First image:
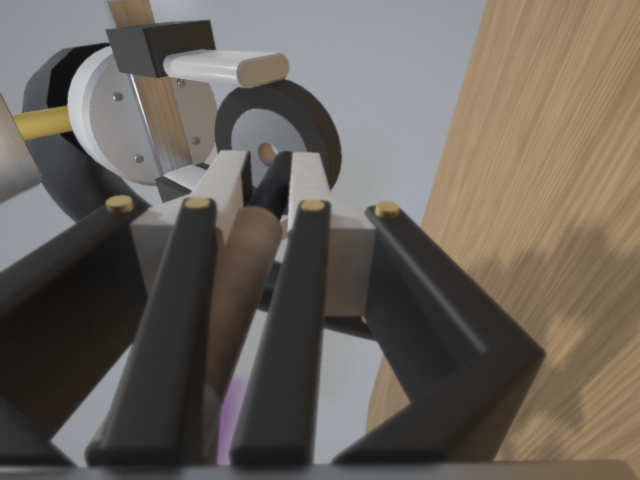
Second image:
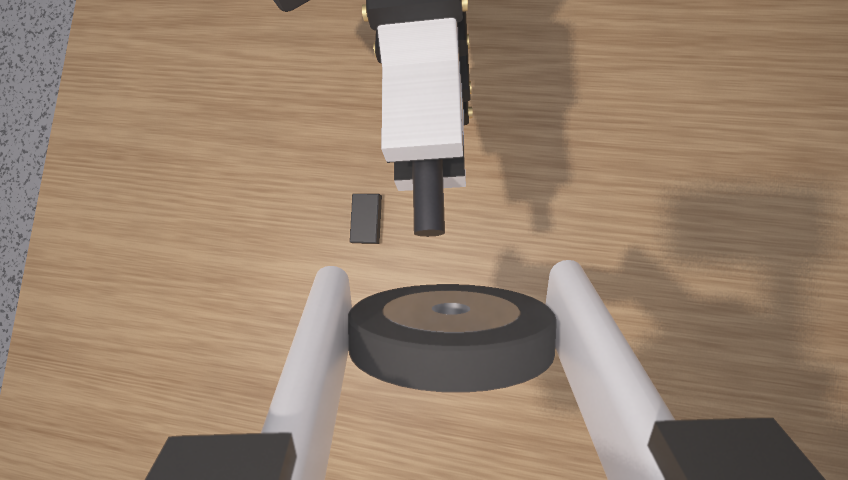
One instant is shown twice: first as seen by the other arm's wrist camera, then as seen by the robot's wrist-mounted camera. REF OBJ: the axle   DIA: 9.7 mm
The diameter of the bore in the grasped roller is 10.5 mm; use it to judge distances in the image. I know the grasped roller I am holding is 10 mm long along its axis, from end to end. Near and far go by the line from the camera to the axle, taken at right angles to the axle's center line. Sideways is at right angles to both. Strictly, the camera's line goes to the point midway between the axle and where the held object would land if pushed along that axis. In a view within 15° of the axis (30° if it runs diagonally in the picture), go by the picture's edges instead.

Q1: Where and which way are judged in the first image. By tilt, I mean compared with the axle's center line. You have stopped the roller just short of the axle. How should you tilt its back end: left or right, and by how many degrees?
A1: Left, 16°

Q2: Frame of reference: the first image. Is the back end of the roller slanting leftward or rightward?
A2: It slants rightward.

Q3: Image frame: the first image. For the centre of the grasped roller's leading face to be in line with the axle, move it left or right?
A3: Right

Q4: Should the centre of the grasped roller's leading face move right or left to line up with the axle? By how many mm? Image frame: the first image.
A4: 7.5 mm right

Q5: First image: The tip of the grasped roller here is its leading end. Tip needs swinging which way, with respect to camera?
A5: Toward the camera.

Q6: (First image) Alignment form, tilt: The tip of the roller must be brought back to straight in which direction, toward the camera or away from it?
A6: The tip must be brought back 13° toward the camera.

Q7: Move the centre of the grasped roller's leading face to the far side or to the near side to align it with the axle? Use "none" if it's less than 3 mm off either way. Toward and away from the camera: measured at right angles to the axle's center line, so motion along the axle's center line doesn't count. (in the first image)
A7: Near side
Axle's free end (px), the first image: (287,164)
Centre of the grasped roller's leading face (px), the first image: (268,155)
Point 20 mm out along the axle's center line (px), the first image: (296,145)
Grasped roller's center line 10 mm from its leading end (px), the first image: (281,146)
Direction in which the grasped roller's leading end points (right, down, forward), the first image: [-0.45, 0.52, -0.73]
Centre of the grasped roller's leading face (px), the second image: (450,308)
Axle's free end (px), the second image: (429,233)
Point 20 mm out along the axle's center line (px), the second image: (431,297)
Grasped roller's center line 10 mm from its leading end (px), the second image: (450,343)
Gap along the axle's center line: 24.1 mm
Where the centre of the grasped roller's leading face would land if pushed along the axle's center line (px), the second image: (447,222)
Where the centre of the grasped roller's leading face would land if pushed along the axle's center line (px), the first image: (253,179)

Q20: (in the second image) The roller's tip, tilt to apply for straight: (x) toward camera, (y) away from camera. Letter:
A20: y

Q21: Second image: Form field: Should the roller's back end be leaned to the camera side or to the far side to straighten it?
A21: The back end should be leaned 21° to the camera side.

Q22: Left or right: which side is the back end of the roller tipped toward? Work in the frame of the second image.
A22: Left

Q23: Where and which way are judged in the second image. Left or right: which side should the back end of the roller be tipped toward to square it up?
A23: Right
